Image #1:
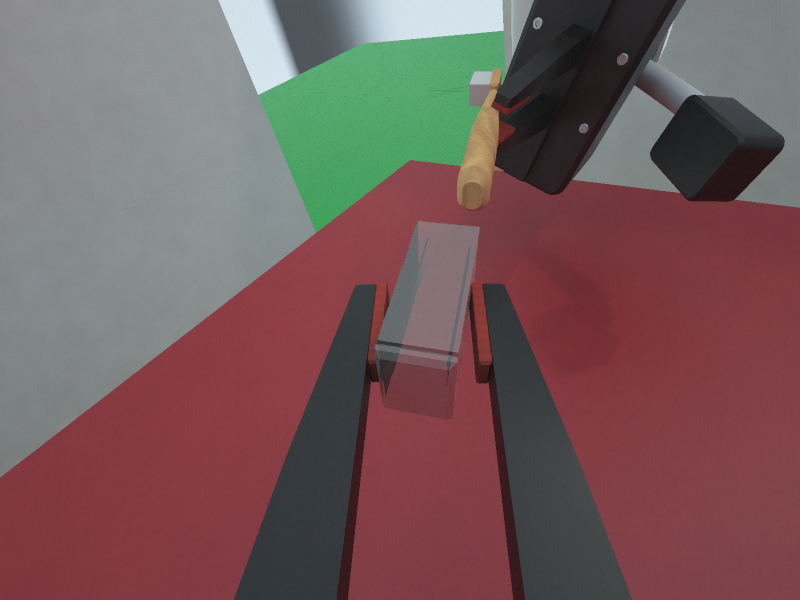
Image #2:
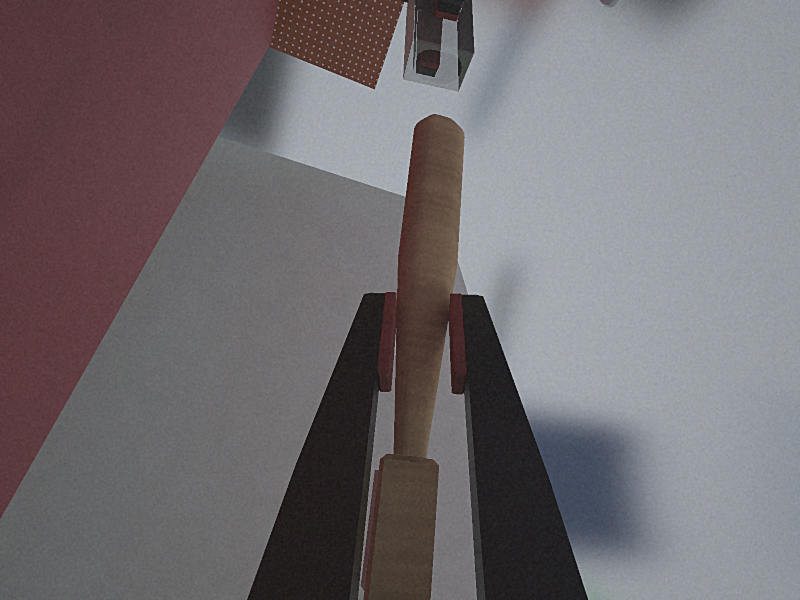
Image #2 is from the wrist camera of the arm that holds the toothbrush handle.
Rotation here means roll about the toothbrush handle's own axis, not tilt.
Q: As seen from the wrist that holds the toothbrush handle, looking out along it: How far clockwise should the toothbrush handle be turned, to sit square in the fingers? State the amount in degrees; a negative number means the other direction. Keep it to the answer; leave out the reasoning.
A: -17
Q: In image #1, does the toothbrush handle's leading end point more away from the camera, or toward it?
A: Toward
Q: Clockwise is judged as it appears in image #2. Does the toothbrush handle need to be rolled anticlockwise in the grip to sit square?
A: Yes
